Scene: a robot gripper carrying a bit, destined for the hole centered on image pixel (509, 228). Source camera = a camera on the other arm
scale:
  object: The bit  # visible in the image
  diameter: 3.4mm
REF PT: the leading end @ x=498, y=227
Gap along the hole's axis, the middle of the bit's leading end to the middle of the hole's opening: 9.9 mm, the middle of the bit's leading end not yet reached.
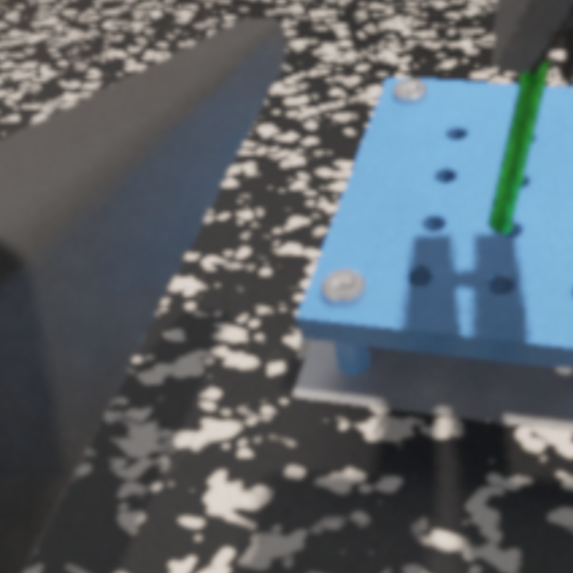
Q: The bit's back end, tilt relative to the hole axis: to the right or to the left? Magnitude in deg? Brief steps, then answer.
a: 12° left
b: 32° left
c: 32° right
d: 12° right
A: Leading end at x=498, y=227
20 mm back along its center line: x=527, y=107
If it were straight, that would be at x=494, y=104
The difference has a component of 32.8 px to the right
At about 7.96 px/mm, that's 32.8 / 7.96 = 4.1 mm
Its back end leans asin(4.1 / 20) = 12° that way, so its leading end points to the left
Answer: d
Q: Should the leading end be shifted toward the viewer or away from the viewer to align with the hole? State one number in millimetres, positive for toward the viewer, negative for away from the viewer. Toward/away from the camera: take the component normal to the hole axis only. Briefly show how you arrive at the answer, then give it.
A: Leading end at x=498, y=227, hole at x=509, y=228
Gap along the axis ≈ 9.9 mm
Pushed straight in, it lands at x=500, y=282
Its miss has a component of 53.2 px toward the viewer
Scale that way ≈ 4.81 px/mm
Offset = 53.2 / 4.81 = 11.1 mm
Answer: -11.1
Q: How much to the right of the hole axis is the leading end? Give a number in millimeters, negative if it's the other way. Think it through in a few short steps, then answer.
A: Leading end at x=498, y=227, hole at x=509, y=228
Gap along the axis ≈ 9.9 mm
Pushed straight in, it lands at x=500, y=282
Its miss has a component of 10.8 px to the left
Scale that way ≈ 6.99 px/mm
Offset = 10.8 / 6.99 = 1.5 mm
Answer: -1.5
